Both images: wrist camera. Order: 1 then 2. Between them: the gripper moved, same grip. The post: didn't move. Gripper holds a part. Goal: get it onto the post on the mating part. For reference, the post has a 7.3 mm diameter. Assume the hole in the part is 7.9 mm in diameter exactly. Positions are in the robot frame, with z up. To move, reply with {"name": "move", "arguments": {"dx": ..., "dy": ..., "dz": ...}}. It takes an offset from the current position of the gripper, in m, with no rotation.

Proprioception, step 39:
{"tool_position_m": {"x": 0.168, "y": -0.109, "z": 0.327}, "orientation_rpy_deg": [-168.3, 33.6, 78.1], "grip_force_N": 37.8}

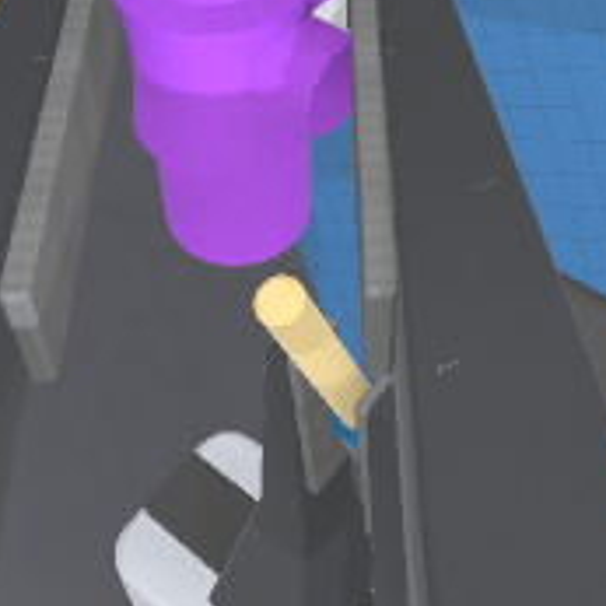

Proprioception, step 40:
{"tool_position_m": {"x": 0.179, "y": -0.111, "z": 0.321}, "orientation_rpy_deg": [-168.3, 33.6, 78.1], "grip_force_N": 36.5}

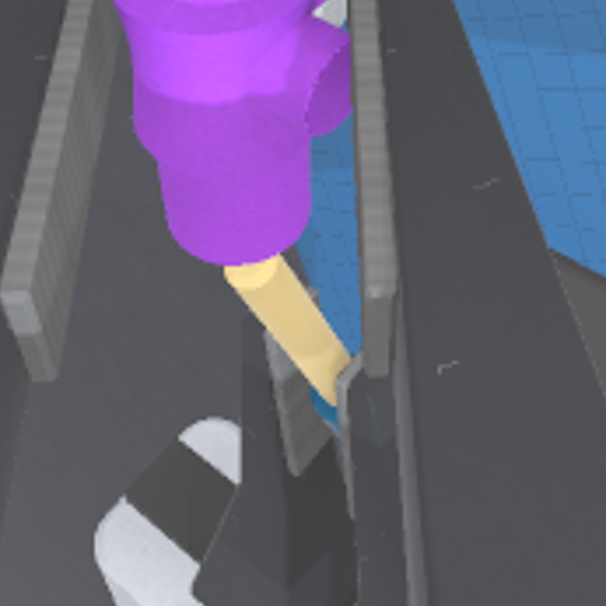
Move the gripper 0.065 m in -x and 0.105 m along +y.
{"name": "move", "arguments": {"dx": -0.065, "dy": 0.105, "dz": 0.000}}
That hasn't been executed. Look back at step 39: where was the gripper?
{"x": 0.168, "y": -0.109, "z": 0.327}
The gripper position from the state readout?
{"x": 0.179, "y": -0.111, "z": 0.321}
